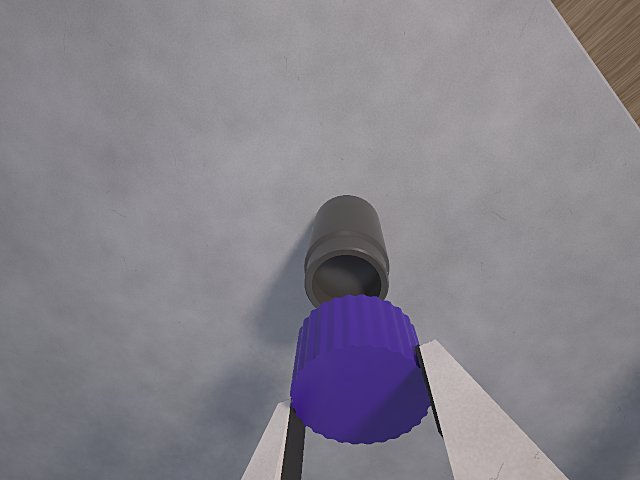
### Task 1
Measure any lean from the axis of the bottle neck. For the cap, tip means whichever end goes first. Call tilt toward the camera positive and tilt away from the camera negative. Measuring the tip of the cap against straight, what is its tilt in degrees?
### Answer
+3°
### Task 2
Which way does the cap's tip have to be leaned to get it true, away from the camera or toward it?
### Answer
Away
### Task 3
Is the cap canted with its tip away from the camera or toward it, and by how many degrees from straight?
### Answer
Tip toward the camera, 3°
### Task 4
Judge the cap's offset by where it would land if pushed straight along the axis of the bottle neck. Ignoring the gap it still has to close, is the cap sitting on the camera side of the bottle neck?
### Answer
No
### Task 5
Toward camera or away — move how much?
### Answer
4 mm toward the camera.
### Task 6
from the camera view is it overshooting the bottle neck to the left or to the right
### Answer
to the right
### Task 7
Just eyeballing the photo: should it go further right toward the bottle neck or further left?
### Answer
It should go further left.
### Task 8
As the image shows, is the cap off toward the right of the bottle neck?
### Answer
Yes
